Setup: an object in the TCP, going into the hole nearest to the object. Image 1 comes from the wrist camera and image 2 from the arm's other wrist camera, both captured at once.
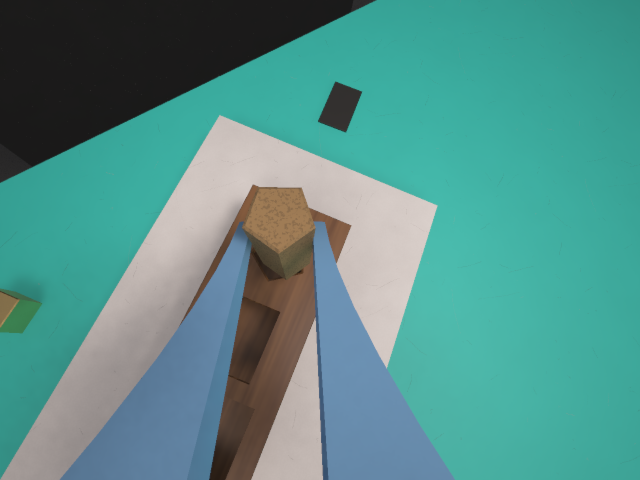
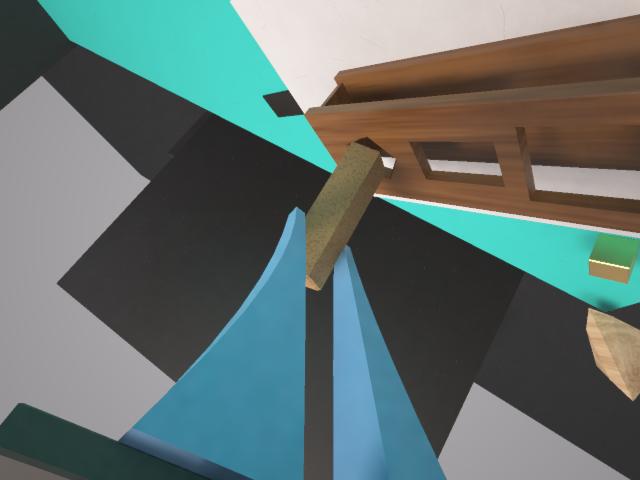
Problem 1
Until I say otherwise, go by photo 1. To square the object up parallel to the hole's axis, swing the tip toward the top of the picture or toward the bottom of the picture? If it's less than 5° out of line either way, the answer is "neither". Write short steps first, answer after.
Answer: Tip at (286, 256)
50 mm back along its center line: (282, 232)
If it were straight, that would be at (289, 226)
The difference has a component of 6.5 px toward the bottom of the picture
At about 2.39 px/mm, that's 6.5 / 2.39 = 2.7 mm
Its back end leans asin(2.7 / 50) = 3° that way, so its tip points toward the top of the picture
=> neither

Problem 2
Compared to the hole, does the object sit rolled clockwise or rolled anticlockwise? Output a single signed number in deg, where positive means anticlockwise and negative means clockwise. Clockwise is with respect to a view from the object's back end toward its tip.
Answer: +23

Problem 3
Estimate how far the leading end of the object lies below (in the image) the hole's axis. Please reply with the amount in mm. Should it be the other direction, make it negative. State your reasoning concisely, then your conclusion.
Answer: Tip at (286, 256), hole at (280, 254)
Gap along the axis ≈ 3.5 mm
Pushed straight in, it lands at (286, 257)
Its miss has a component of 3.7 px toward the bottom of the picture
Scale that way ≈ 1.79 px/mm
Offset = 3.7 / 1.79 = 2.1 mm
=> +2.1
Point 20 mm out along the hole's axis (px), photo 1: (280, 243)
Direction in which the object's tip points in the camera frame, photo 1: [-0.06, 0.25, 0.97]
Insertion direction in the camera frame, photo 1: [-0.11, 0.30, 0.95]
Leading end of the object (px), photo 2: (366, 157)
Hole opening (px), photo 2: (371, 158)
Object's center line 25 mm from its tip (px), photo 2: (343, 195)
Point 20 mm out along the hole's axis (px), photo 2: (352, 186)
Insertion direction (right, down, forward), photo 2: [0.55, -0.79, 0.29]
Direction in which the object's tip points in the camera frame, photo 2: [0.48, -0.82, 0.32]
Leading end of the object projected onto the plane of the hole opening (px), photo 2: (369, 153)

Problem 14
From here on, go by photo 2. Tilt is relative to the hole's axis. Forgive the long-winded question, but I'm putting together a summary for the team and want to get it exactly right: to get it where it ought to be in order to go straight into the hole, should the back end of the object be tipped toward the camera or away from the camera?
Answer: Away

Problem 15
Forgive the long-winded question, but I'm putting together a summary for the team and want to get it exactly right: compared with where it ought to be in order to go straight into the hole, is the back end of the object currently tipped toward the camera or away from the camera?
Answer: Toward
